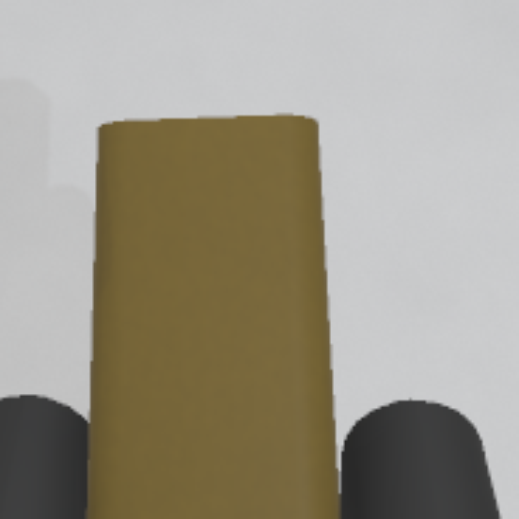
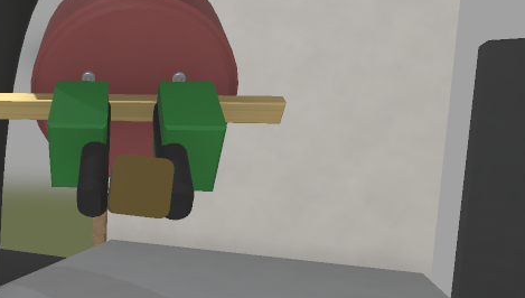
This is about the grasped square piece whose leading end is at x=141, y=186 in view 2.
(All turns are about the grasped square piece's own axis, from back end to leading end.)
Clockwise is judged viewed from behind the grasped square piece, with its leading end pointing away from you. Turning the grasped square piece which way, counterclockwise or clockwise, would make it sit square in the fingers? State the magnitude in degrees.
Clockwise, 5°

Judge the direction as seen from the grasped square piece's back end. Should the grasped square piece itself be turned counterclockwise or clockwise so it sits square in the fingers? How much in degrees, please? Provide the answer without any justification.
Clockwise, 5°

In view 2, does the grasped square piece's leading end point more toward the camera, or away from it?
Toward
